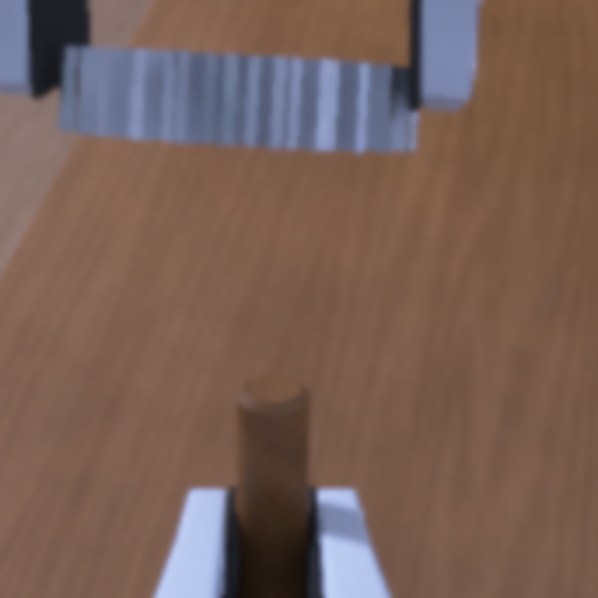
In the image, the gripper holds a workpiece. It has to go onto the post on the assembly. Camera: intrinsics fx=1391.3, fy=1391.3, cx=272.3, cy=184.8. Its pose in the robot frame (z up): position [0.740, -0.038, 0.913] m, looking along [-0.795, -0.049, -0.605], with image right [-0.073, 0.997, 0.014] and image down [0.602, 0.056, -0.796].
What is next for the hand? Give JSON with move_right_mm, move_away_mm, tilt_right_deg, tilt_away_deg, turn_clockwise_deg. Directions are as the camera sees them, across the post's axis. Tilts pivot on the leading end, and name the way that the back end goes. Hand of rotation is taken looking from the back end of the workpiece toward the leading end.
{"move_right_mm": 3.3, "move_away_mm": 0.1, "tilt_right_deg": -4, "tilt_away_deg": -18, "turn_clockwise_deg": 0}

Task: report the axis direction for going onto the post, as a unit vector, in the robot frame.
[0.27, 0.03, -0.96]

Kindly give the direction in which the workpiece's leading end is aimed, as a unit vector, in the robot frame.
[0.55, -0.01, -0.83]
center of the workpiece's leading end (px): (237, 138)
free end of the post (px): (272, 387)
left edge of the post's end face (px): (243, 387)
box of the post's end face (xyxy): [244, 373, 301, 401]
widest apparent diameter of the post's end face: 57 px
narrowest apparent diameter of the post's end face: 29 px
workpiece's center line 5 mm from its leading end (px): (240, 85)
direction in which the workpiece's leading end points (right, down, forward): [-0.06, 1.00, 0.07]
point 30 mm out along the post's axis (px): (272, 106)
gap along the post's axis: 26.8 mm
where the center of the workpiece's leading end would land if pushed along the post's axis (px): (239, 388)
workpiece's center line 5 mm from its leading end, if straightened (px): (236, 88)
